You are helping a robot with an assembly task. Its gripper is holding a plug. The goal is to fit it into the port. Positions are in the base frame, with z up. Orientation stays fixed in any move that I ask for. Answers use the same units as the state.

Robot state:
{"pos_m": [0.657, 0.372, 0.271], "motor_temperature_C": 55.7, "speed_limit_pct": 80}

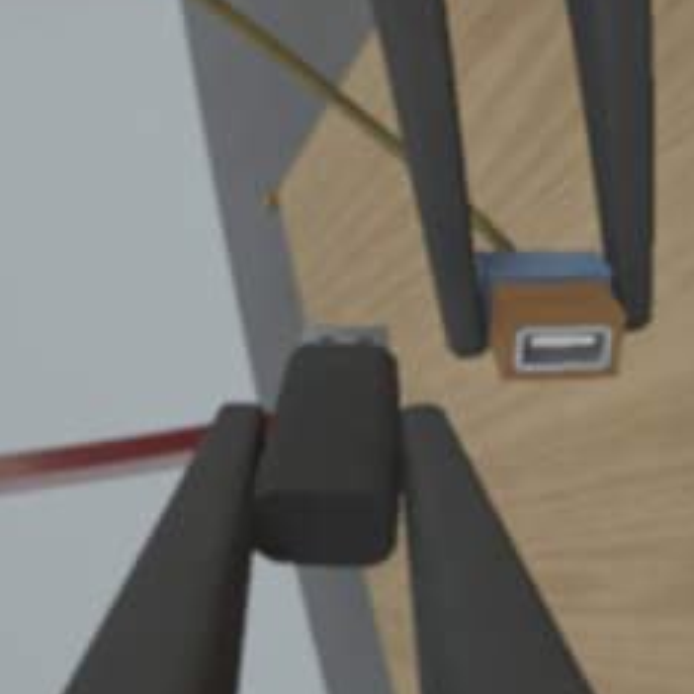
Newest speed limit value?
80%
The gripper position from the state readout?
[0.657, 0.372, 0.271]
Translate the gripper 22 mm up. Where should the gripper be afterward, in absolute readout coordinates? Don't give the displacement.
[0.657, 0.372, 0.293]
